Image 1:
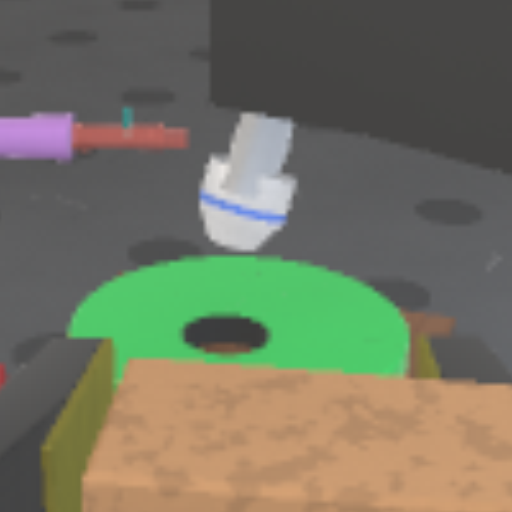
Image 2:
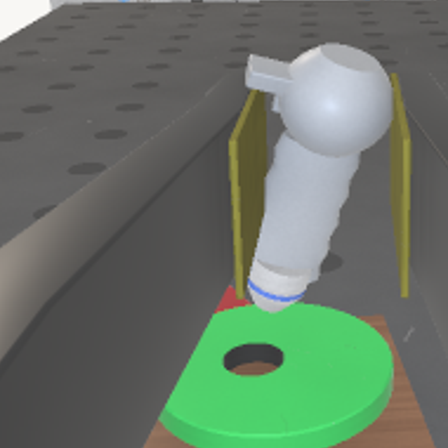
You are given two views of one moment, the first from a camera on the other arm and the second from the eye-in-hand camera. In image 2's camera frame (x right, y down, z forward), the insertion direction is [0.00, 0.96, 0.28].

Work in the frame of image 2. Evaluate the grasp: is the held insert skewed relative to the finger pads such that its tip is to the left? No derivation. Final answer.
yes
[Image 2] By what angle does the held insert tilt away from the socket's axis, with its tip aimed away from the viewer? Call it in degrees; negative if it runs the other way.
10
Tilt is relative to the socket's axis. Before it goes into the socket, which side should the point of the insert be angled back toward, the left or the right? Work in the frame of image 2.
It should be angled back toward the right.
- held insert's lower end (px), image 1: (231, 243)
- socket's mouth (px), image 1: (225, 334)
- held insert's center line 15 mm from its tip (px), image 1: (263, 136)
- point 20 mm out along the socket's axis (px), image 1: (229, 195)
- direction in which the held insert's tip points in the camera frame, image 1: [-0.28, 0.92, 0.26]
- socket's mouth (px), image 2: (253, 358)
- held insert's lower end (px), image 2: (268, 301)
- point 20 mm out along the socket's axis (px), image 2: (249, 264)
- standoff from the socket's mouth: 11.8 mm
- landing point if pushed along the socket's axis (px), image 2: (270, 356)
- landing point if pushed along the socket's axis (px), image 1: (229, 323)
